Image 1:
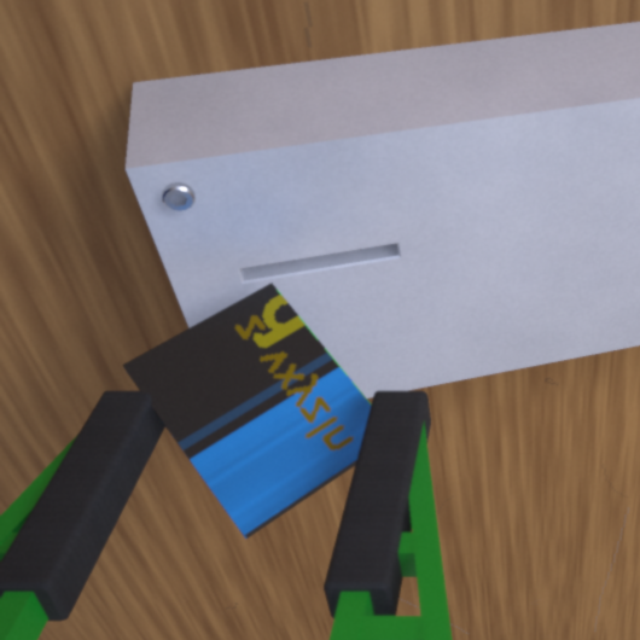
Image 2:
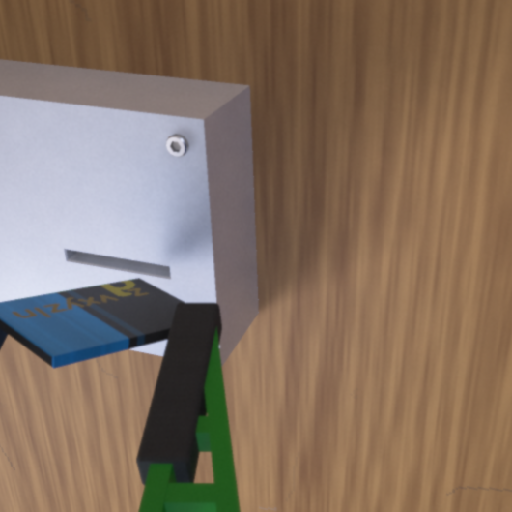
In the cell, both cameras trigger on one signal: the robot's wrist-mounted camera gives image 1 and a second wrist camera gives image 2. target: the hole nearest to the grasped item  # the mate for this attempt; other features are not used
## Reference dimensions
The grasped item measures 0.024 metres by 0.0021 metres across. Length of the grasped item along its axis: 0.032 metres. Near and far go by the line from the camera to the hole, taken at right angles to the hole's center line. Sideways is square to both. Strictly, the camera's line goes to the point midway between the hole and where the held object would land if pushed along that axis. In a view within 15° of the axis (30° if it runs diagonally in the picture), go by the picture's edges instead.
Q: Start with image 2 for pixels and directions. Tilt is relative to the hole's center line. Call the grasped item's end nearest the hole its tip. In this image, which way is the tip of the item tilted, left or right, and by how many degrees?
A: Right, 29 degrees
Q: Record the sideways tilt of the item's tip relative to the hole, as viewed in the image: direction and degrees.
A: Right, 29°
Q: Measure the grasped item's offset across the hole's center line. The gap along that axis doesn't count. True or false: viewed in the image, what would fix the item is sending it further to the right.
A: False
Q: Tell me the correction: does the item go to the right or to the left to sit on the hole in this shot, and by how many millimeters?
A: To the left, 13.7 millimeters
